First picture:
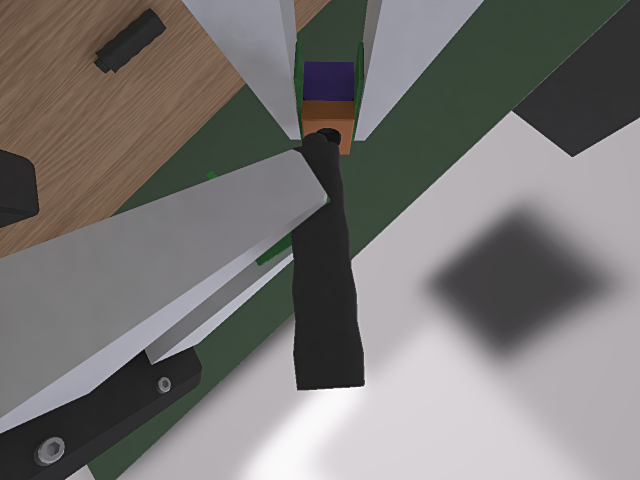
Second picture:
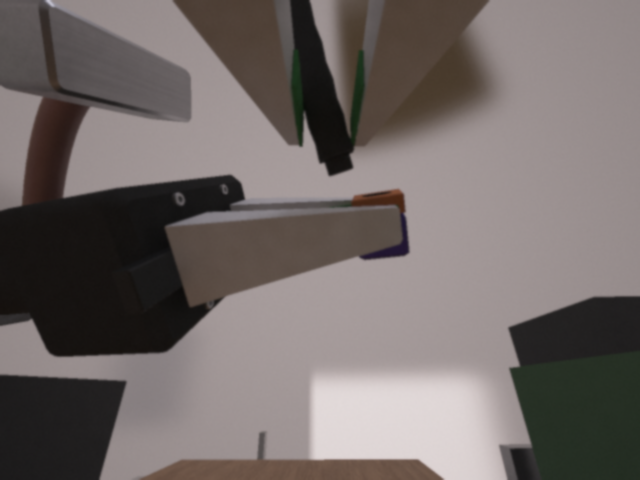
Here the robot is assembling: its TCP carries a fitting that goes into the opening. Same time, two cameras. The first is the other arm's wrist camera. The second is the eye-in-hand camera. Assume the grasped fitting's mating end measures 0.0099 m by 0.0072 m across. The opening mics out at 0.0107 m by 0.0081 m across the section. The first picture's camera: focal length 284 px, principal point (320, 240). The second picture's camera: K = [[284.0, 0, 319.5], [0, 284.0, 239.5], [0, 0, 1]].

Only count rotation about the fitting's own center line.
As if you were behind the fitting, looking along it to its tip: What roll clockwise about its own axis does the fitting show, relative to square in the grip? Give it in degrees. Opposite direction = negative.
1.8
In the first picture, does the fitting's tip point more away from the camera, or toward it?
Away
